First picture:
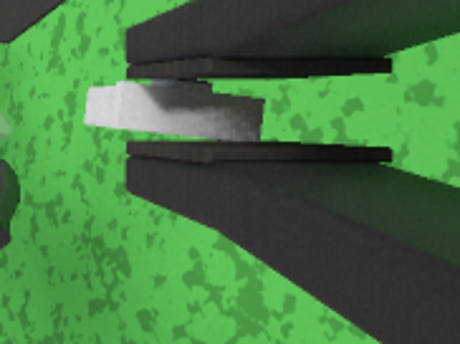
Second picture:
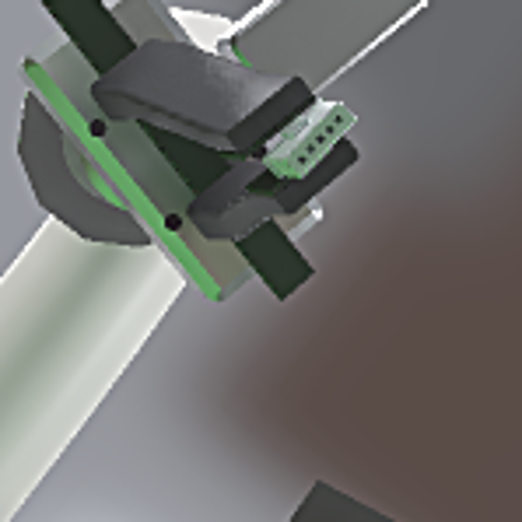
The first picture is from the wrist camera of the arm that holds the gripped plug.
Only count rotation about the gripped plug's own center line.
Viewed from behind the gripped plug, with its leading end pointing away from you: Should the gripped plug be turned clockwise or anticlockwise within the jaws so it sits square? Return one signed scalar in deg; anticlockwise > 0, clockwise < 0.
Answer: 7

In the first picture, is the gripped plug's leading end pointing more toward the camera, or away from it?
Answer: away

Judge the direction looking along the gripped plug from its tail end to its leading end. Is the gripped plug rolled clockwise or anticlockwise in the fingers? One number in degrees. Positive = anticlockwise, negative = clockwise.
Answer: -7
